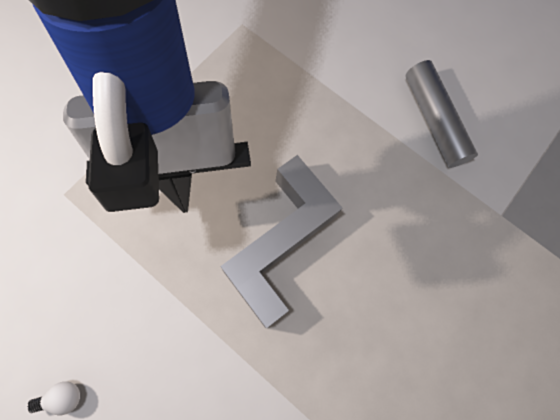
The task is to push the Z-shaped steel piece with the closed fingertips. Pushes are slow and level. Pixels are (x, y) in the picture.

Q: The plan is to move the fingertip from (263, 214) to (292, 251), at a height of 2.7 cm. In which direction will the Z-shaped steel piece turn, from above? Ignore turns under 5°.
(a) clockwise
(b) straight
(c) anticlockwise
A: b
